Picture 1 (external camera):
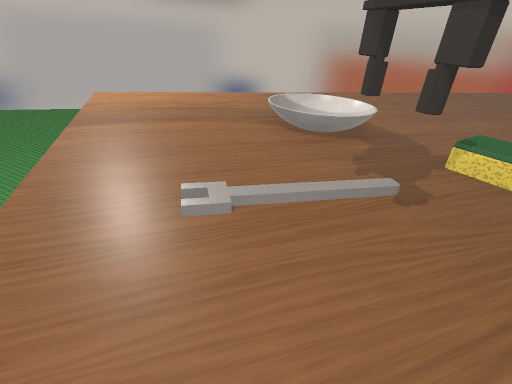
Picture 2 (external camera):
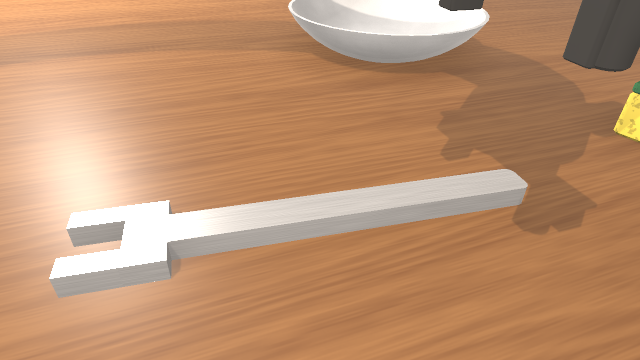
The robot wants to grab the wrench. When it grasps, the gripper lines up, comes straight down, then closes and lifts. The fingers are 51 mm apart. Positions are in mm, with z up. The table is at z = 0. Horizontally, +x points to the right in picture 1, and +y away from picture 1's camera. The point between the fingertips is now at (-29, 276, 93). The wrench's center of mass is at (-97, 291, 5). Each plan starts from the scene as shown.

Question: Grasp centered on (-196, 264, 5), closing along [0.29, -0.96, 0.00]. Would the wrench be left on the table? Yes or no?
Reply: Yes

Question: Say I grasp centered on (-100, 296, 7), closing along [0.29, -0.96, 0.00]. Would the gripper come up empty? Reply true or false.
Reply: false

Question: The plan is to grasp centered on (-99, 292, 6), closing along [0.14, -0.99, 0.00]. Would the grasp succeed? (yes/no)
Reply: yes

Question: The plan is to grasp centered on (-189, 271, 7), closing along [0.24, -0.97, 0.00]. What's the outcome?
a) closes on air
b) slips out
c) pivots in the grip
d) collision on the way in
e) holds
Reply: c

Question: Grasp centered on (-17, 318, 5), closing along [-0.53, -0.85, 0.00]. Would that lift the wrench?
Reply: No

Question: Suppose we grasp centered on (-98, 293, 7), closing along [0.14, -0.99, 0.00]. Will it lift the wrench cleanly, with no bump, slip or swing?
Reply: Yes.
